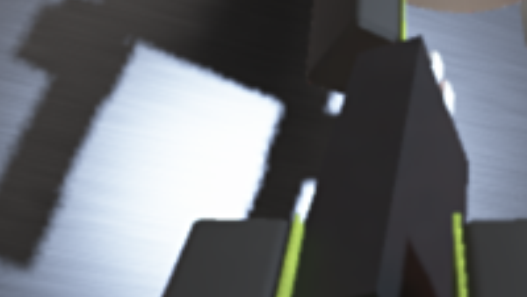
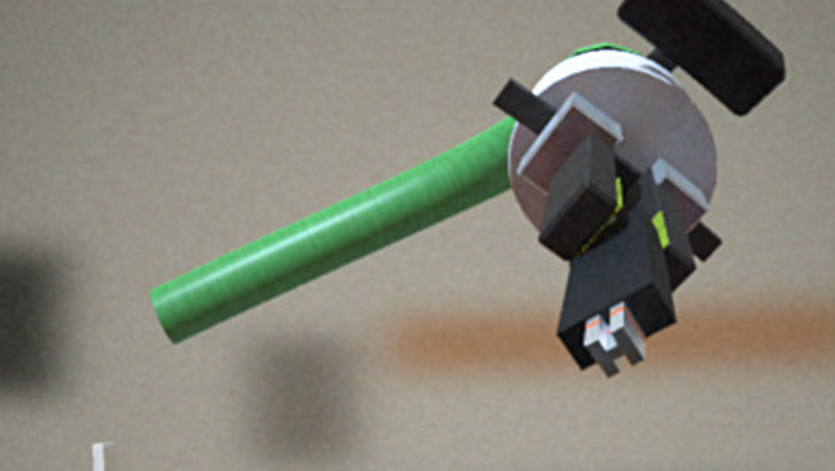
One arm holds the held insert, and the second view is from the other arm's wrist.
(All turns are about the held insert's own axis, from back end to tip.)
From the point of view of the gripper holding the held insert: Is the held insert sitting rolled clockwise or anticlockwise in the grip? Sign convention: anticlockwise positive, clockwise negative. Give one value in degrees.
18.9
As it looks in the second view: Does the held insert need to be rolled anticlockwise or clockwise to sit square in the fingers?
Anticlockwise
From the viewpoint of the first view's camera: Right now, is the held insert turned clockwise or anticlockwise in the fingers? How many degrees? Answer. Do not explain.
18.9° anticlockwise
